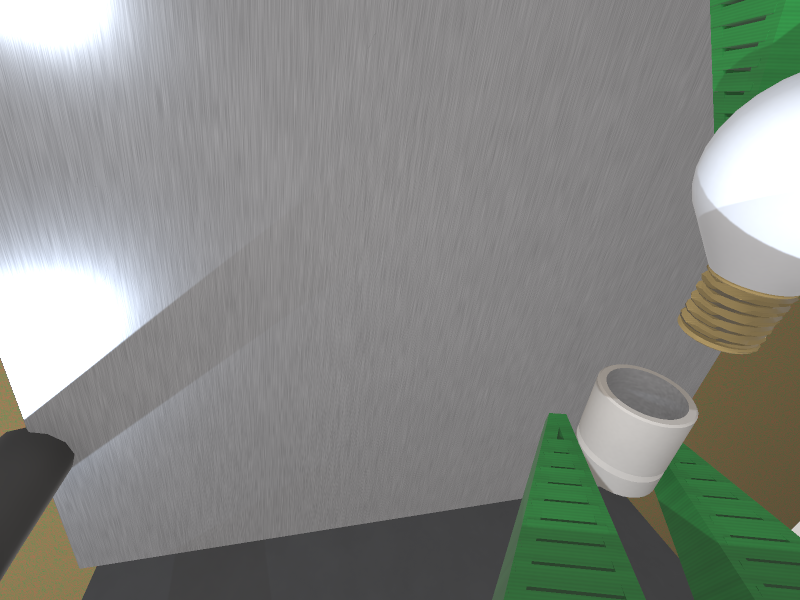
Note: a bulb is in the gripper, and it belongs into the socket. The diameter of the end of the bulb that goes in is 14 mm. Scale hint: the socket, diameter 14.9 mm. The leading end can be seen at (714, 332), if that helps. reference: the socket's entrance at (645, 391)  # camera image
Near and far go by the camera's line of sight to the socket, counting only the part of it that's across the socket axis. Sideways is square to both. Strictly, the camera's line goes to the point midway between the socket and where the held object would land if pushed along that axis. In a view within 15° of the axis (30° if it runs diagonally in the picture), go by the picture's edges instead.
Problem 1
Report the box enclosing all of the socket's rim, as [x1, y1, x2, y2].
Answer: [606, 367, 688, 419]
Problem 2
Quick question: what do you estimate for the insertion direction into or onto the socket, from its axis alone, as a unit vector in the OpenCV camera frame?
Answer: [-0.03, 0.87, 0.48]
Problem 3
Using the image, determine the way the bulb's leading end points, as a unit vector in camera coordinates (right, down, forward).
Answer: [-0.02, 0.82, 0.57]
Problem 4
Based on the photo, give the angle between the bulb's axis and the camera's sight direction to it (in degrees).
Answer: 61.4°
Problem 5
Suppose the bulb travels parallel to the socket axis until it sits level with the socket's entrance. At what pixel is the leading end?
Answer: (690, 376)
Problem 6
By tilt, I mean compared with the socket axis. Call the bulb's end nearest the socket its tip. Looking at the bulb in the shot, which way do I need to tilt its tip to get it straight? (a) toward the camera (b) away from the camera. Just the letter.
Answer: a
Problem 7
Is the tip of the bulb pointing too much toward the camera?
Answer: No
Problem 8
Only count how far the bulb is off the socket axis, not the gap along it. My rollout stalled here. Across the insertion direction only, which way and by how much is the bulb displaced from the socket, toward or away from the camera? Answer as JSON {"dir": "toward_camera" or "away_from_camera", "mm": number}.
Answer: {"dir": "away_from_camera", "mm": 13.1}
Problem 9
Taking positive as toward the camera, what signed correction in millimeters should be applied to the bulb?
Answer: +13.1 mm
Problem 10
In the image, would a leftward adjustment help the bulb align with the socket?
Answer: Yes
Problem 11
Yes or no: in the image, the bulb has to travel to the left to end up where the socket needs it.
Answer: Yes
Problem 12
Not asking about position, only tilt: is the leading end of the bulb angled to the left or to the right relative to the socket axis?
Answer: left
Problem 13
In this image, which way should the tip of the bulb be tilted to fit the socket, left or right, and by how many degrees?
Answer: Right, 3.5 degrees
